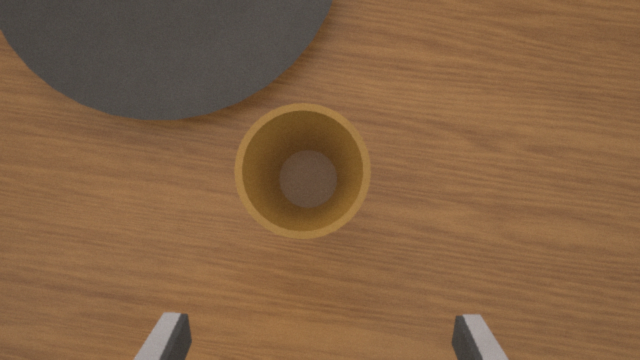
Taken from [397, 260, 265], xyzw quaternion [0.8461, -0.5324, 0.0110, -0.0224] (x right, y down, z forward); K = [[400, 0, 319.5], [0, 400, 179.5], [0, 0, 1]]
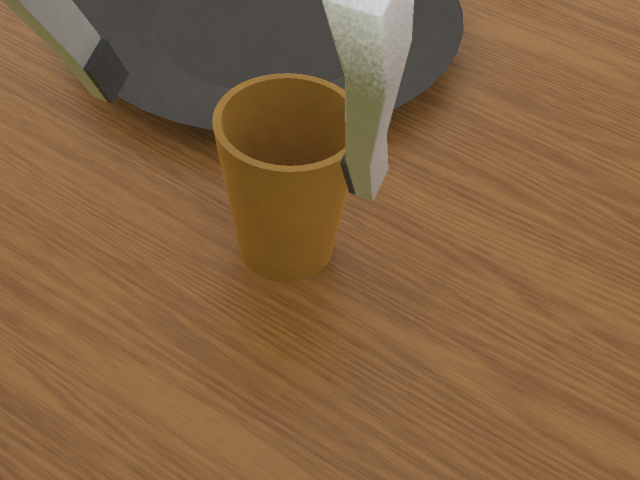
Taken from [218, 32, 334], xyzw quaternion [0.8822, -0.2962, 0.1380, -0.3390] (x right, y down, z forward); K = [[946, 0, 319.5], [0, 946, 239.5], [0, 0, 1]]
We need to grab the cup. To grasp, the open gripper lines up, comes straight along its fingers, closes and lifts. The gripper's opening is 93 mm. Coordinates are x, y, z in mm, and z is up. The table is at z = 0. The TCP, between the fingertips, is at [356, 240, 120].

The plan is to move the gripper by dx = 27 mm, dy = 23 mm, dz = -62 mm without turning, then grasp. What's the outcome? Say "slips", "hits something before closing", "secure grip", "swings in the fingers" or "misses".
slips

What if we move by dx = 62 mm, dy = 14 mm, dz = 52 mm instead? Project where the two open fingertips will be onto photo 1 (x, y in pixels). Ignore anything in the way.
[181, 127] and [580, 128]

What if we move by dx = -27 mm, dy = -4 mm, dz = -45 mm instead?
[204, 352] and [404, 354]

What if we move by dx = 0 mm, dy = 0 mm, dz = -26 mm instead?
[211, 307] and [432, 308]

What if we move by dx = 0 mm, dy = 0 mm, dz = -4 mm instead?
[193, 324] and [449, 325]

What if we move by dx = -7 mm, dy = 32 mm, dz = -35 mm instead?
[145, 284] and [355, 285]

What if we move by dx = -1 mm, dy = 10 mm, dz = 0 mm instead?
[165, 317] and [427, 318]

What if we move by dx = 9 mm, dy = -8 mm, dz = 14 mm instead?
[212, 327] and [502, 329]
